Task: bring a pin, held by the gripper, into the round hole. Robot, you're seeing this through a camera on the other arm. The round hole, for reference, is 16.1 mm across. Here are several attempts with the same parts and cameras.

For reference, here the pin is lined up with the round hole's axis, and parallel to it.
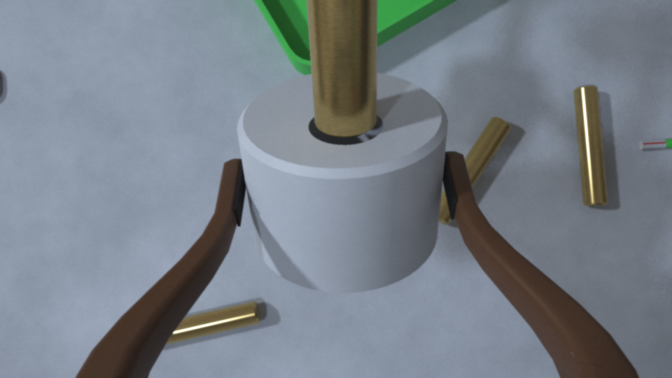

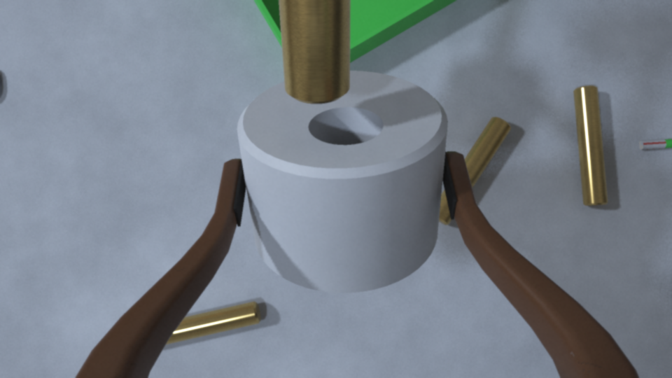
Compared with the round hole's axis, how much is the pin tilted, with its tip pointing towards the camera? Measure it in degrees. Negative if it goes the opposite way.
0
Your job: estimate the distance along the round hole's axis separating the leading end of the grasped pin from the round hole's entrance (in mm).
8.9 mm

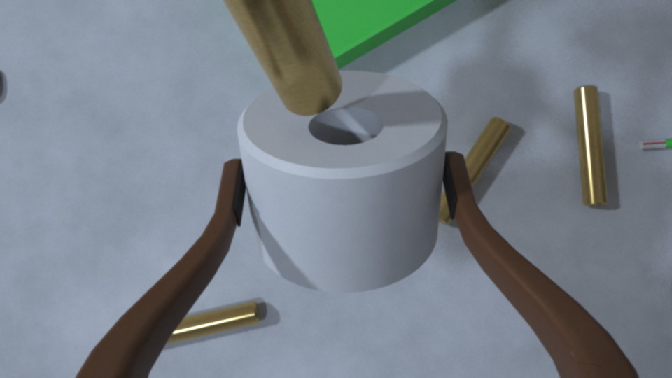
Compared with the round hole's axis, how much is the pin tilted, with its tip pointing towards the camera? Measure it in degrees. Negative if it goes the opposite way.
-29
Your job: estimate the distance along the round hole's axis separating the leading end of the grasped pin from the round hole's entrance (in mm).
8.2 mm
